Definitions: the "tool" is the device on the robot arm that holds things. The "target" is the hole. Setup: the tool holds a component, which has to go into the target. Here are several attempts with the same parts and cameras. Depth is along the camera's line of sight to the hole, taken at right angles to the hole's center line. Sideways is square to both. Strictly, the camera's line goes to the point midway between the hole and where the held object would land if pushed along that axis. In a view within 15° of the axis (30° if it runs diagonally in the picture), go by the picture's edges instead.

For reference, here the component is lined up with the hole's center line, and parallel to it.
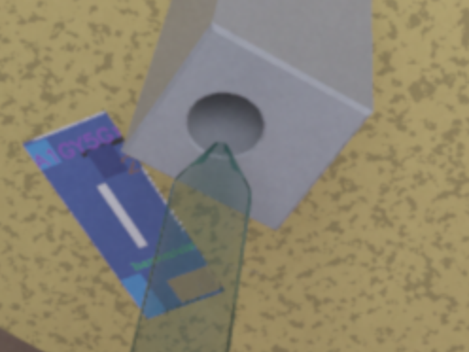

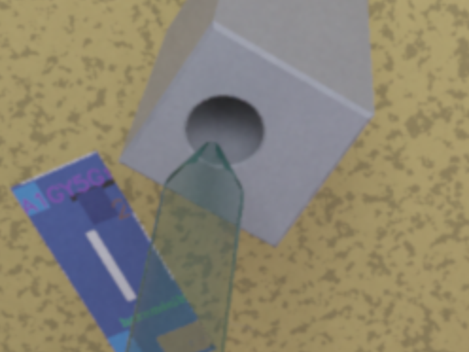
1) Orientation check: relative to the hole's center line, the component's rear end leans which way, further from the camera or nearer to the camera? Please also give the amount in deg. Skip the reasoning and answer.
Further, 7°

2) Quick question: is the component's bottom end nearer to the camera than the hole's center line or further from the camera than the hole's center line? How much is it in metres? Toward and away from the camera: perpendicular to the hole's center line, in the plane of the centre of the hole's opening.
Further, 0.001 m
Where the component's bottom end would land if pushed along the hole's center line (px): (214, 137)
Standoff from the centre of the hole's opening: 0.004 m

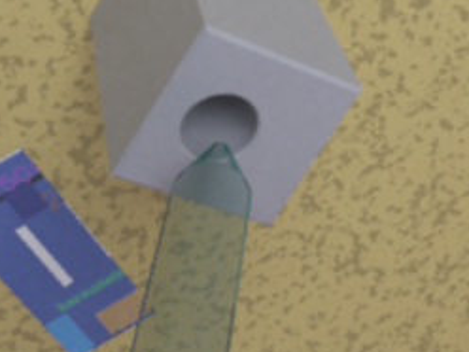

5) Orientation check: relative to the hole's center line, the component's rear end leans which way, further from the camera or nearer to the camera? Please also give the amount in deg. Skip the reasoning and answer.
Nearer, 3°

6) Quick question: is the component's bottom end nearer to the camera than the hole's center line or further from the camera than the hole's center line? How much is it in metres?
Further, 0.002 m
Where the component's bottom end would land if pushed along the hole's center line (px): (216, 137)
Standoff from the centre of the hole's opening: 0.003 m

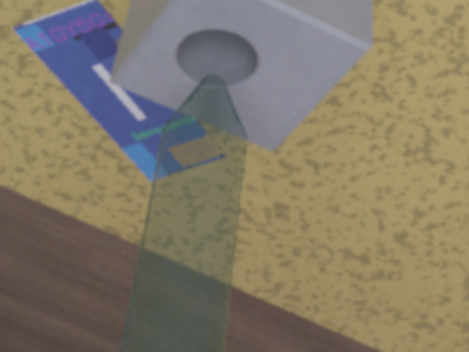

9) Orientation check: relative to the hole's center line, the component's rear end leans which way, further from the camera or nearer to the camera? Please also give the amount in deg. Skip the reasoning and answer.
0°

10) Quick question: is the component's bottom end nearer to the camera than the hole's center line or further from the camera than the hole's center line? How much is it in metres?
0.000 m
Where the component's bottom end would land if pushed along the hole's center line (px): (216, 59)
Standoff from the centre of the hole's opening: 0.005 m

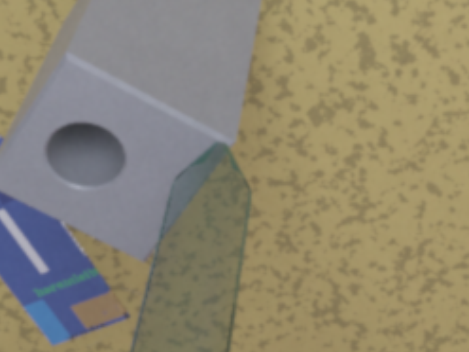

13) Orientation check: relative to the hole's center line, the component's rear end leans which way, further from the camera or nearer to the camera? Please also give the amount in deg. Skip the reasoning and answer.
0°

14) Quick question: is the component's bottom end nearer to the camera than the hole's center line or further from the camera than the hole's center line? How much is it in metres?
Nearer, 0.010 m
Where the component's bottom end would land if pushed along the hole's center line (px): (221, 143)
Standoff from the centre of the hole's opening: 0.002 m

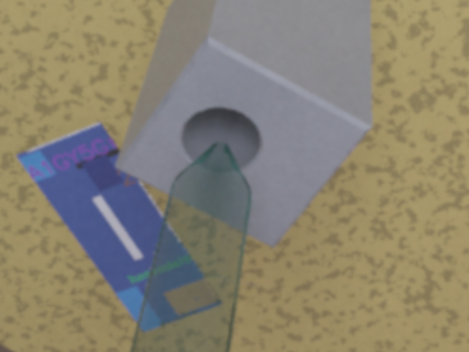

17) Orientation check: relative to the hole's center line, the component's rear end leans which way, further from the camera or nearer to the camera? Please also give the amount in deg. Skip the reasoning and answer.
0°

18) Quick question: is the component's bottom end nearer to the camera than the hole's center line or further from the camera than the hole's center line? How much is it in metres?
0.000 m
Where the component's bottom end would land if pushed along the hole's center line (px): (221, 141)
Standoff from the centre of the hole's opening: 0.002 m

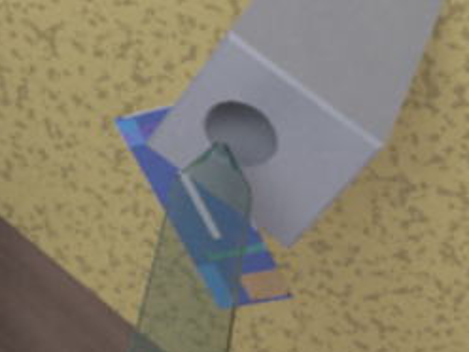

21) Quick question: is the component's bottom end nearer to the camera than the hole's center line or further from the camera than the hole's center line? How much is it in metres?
0.000 m
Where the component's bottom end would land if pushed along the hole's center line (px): (233, 129)
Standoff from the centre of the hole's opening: 0.006 m

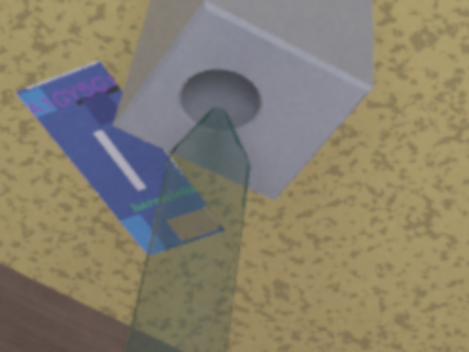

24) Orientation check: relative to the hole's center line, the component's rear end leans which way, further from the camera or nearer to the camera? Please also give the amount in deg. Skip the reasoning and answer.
0°

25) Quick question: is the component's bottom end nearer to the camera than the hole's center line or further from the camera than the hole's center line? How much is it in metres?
0.000 m
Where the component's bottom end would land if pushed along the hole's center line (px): (219, 102)
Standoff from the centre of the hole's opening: 0.003 m
